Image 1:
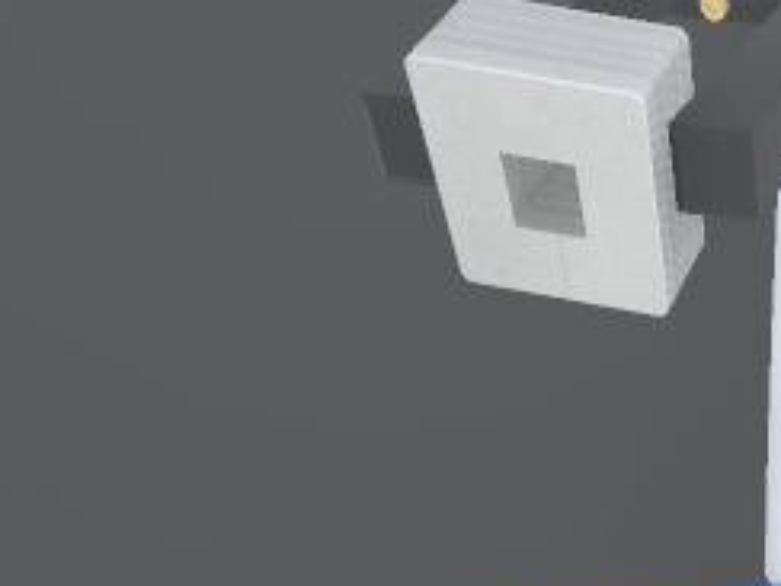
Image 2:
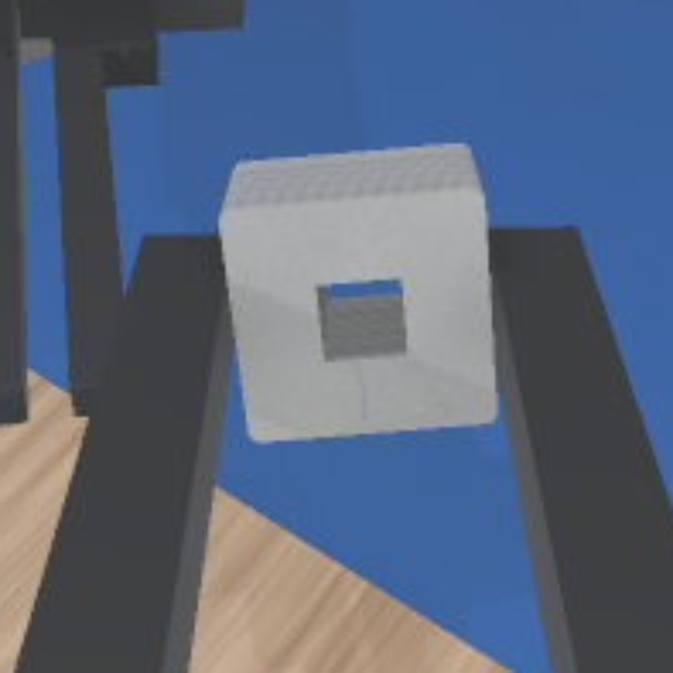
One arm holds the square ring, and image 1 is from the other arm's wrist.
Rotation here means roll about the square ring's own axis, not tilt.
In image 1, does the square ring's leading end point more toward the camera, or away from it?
Toward
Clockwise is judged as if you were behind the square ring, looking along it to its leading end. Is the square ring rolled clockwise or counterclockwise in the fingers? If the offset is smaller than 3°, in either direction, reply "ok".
Counterclockwise
